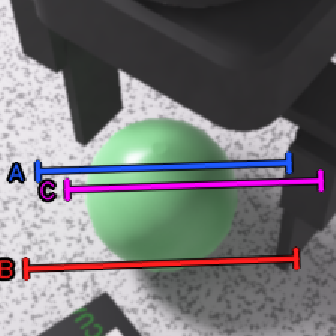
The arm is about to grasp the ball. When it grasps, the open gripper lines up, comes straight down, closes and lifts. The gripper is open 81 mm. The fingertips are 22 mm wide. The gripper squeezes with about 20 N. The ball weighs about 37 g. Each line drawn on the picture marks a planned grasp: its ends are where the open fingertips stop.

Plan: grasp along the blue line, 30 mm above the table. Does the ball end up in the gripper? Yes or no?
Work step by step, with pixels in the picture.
Open fingertips: (38, 171) and (289, 163)
Way in: clear.
The fingers overlap it by 19 mm from their tips.
Width at the pads: 46 mm
Once gripped, the pads press on it about 10° from head-on.
Weight: about 37 g
Center of mass: (162, 195), 7 mm horizontally from the middle of where it's gripped
The pads can hold that.
Answer: Yes
